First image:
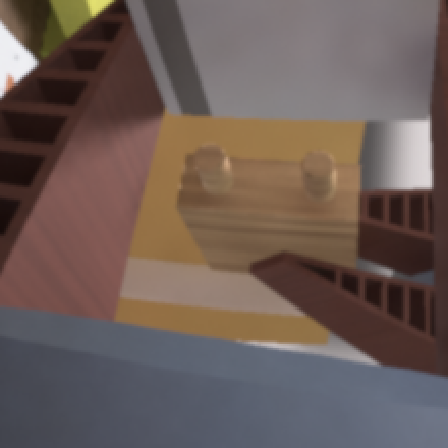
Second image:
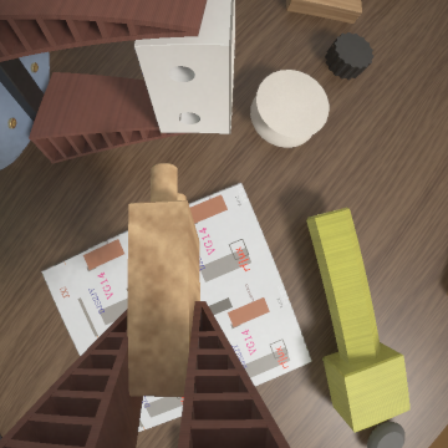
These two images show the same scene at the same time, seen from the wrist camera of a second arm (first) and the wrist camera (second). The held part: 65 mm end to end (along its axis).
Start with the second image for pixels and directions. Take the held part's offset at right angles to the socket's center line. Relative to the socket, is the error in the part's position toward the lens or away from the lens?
Away from the lens

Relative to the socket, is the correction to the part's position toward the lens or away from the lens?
Toward the lens

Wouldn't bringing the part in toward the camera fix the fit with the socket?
Yes

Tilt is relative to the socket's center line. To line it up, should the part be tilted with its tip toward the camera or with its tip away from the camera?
Tilt it 2° with its tip away from the camera.

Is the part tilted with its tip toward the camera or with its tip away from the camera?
It's tilted 2° with its tip toward the camera.

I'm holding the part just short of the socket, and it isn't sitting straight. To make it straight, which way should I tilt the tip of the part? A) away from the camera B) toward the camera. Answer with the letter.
A

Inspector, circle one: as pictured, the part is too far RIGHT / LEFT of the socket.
Left

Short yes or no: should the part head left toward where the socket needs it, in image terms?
No

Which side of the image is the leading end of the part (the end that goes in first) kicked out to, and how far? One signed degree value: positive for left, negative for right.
5°

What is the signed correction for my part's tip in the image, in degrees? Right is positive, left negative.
5°

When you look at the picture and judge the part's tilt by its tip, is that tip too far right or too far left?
The tip is too far left.
